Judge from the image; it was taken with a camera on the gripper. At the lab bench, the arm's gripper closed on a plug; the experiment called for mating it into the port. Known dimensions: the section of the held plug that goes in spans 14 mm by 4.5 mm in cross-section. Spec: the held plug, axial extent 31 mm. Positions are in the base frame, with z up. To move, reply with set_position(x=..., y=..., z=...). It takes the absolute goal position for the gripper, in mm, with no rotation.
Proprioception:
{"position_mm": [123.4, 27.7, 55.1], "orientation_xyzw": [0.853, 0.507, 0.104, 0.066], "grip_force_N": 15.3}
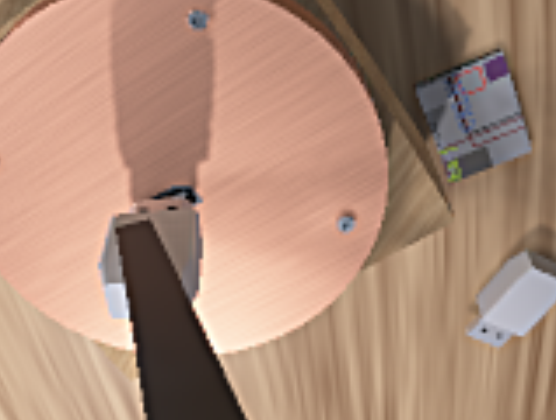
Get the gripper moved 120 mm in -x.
set_position(x=3.4, y=27.7, z=55.1)
